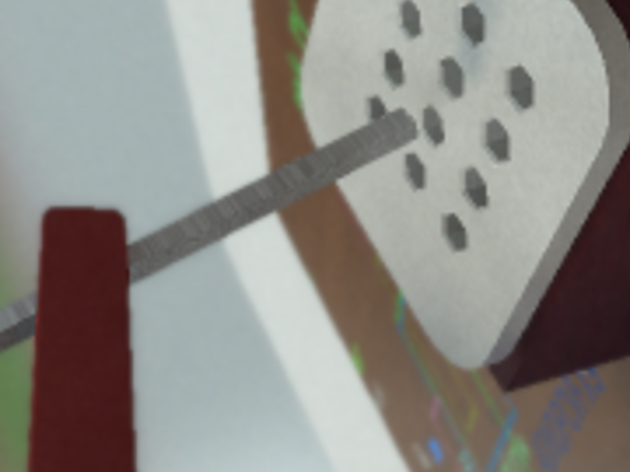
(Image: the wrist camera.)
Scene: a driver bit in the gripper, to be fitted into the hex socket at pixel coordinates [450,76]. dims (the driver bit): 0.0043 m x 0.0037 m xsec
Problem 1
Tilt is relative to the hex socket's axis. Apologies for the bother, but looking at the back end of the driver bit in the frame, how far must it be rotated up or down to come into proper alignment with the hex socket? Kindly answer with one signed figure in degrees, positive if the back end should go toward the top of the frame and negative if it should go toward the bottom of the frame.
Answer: +11°
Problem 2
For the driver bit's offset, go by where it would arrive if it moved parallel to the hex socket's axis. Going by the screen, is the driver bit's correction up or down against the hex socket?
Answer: The correction is up on the screen.
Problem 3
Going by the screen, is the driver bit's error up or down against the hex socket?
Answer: The error is down on the screen.
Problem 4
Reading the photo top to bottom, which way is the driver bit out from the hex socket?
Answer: Toward the bottom
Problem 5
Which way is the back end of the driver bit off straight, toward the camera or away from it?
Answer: Away from the camera, by 3°.
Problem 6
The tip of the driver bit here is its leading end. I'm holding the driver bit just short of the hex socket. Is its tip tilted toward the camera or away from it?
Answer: Toward the camera.
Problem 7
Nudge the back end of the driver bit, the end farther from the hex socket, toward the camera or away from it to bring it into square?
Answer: Toward the camera
